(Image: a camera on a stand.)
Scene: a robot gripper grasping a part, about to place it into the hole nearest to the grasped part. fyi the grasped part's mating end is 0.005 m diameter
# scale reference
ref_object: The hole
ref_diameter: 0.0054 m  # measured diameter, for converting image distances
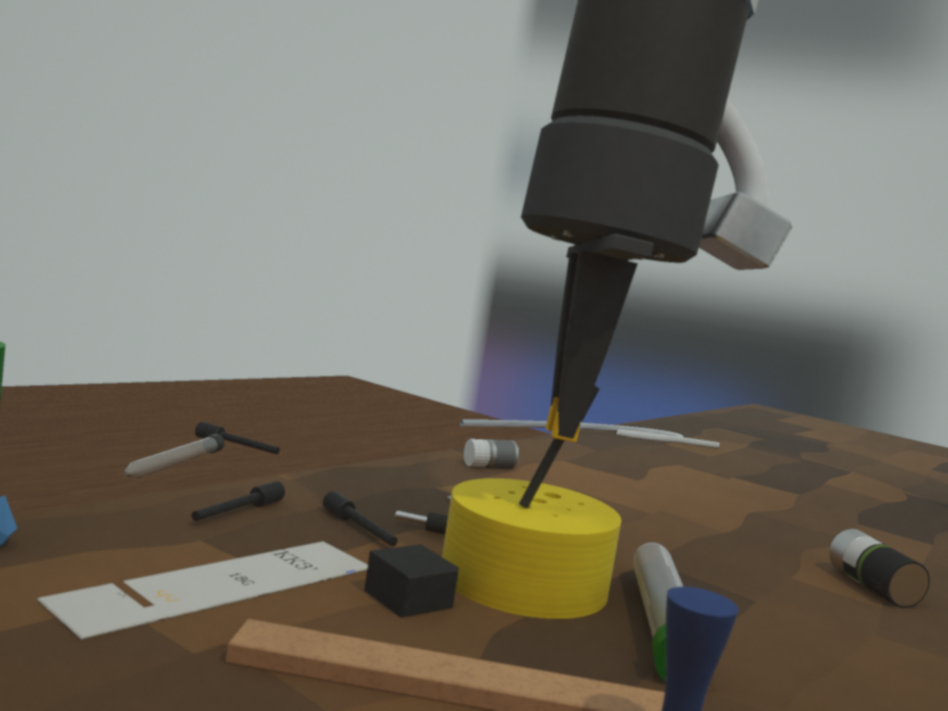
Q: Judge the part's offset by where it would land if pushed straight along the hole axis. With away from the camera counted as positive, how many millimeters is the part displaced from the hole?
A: -3.2 mm
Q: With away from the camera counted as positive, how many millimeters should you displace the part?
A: 3.2 mm
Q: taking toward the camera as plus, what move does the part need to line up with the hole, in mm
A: -3.2 mm
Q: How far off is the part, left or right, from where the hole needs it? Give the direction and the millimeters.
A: 1.1 mm left
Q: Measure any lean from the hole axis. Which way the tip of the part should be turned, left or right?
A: It should be turned to the right.
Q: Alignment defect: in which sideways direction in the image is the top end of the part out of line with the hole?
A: Right
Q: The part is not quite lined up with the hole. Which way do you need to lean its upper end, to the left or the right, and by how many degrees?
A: To the left, 19°
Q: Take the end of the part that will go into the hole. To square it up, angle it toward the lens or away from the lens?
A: Away from the lens
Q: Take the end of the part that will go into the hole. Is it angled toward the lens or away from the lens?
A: Toward the lens
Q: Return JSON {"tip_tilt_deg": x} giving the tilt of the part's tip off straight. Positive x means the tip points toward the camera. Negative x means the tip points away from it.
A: {"tip_tilt_deg": 6}
